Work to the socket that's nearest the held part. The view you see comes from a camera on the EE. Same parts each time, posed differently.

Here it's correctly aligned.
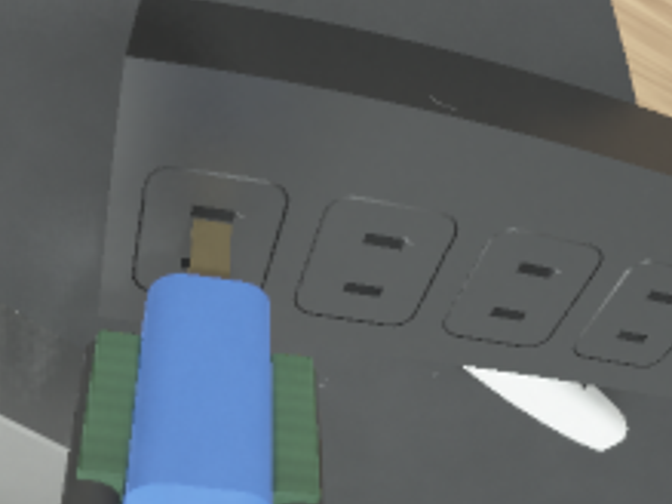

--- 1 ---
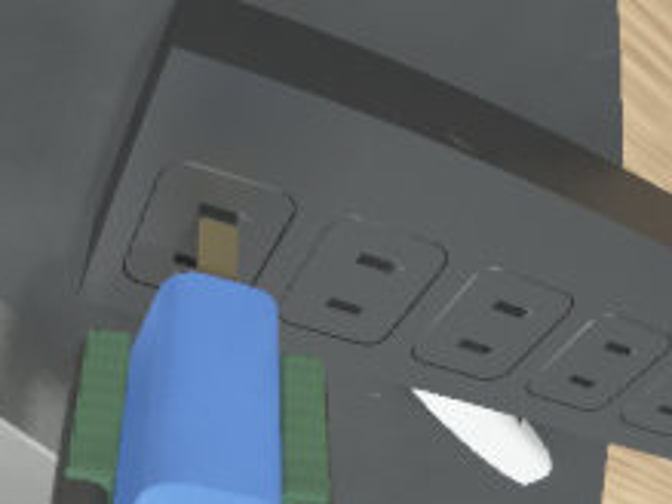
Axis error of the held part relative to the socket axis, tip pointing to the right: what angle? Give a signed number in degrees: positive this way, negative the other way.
0
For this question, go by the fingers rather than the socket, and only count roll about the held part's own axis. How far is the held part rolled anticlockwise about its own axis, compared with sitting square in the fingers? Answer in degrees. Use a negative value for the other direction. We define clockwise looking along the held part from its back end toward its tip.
-11
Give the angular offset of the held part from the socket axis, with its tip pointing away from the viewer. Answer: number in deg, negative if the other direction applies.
0
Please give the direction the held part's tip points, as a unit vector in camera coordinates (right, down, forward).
[0.00, -0.80, 0.59]
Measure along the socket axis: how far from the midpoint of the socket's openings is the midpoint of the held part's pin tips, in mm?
3 mm

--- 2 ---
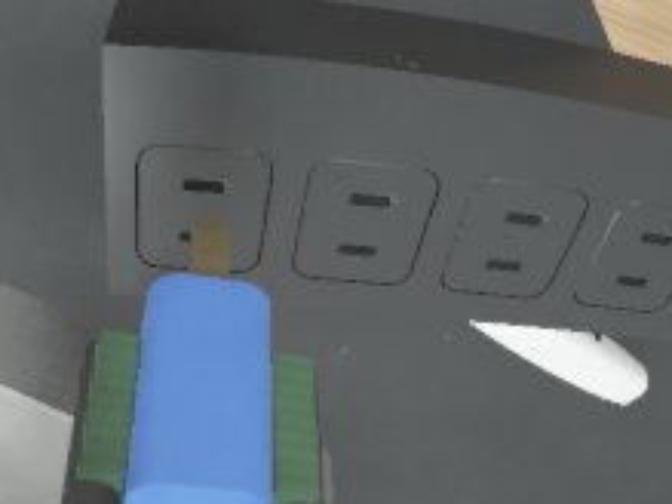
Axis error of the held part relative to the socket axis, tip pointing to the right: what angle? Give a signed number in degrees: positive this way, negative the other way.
0
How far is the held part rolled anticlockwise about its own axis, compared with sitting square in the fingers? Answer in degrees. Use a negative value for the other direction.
0
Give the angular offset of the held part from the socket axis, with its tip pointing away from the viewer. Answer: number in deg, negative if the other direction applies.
0
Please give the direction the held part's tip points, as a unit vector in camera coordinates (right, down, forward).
[0.00, -0.80, 0.60]
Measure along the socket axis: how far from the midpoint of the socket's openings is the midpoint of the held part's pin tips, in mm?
12 mm

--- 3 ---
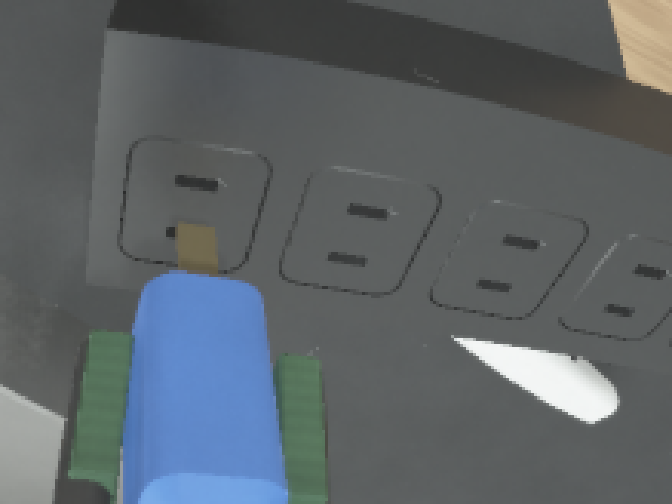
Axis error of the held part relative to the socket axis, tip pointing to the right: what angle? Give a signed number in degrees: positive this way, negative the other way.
-5
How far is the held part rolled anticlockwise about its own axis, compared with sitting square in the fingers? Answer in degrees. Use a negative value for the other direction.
-5
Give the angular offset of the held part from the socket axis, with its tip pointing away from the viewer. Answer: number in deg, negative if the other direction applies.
6
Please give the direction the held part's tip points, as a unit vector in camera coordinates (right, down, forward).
[-0.09, -0.78, 0.63]
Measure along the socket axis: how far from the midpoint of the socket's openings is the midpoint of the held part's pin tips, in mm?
7 mm
